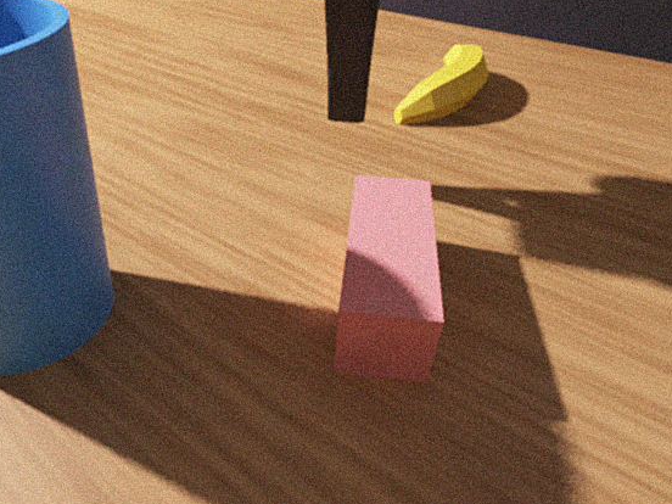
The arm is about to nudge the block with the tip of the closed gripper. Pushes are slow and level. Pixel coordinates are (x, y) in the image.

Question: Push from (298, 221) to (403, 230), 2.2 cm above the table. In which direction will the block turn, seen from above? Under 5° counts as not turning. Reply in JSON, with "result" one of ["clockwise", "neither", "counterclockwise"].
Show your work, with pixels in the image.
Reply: In the image, it goes mostly right.
The center of mass is at (386, 266). Projected to the push's height, it's at (389, 251).
The push's line passes above the center of mass.
Pushing right, above the center of mass, turns it clockwise.
Answer: {"result": "clockwise"}
